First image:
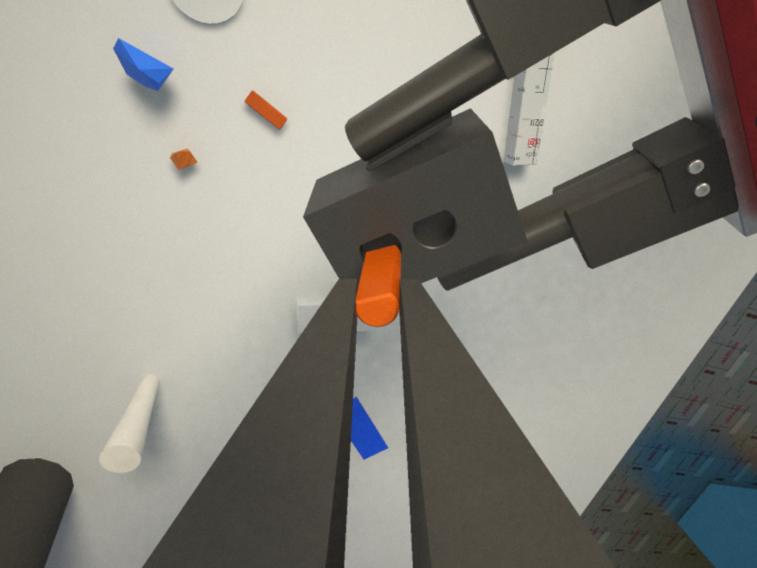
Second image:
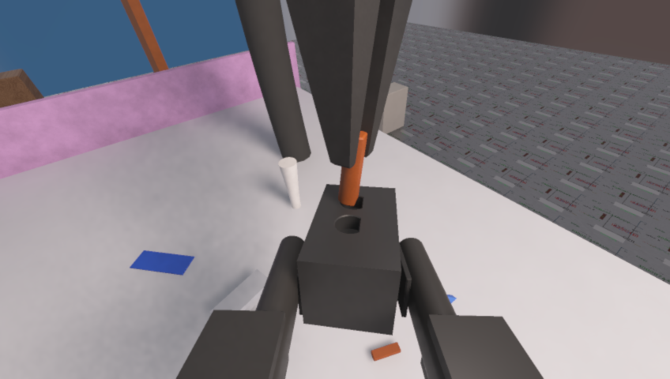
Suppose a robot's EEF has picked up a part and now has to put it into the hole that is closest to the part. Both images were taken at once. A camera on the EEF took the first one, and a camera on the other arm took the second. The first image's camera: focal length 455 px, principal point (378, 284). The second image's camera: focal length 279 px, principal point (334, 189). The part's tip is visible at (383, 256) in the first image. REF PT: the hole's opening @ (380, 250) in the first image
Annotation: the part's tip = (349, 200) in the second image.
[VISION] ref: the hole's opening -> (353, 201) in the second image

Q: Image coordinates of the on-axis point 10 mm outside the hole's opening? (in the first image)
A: (380, 266)
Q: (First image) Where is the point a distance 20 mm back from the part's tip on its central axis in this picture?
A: (379, 285)
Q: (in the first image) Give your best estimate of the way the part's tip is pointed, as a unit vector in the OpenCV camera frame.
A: [0.06, -0.45, 0.89]
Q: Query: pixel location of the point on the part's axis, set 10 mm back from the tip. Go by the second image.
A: (352, 182)
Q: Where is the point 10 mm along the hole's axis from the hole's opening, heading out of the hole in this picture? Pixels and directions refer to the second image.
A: (354, 183)
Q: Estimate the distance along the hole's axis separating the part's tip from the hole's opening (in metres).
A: 0.001
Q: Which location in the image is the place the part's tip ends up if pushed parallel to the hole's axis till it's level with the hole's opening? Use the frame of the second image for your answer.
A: (349, 201)
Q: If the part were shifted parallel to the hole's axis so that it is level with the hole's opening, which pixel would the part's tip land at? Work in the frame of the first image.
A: (383, 256)
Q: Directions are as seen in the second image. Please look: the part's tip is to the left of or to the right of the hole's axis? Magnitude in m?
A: 0.002 m left
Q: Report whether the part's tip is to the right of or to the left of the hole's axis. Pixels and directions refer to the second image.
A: left
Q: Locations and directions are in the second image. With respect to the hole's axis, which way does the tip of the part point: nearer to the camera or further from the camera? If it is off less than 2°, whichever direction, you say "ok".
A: ok
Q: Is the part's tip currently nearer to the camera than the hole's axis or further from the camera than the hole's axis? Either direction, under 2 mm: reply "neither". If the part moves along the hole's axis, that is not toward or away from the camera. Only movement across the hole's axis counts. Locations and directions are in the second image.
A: neither
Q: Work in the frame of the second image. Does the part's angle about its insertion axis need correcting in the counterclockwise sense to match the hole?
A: Yes.
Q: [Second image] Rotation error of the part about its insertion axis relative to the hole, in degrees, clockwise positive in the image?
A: +8
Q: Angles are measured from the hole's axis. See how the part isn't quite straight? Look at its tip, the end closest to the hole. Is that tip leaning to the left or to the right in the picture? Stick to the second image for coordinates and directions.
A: Left
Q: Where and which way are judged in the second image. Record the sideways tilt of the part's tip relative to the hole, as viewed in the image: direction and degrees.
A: Left, 6°
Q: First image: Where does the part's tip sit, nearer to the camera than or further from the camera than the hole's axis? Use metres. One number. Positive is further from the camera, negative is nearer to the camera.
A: +0.002
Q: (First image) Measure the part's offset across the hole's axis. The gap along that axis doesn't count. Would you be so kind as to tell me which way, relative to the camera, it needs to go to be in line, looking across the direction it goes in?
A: Toward the camera
